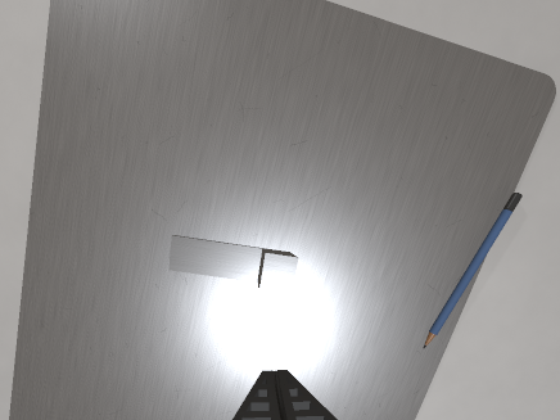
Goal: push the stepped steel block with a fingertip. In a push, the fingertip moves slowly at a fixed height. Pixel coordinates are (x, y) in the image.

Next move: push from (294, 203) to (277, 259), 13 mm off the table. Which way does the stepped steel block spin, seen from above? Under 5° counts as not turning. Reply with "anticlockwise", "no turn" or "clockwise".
clockwise
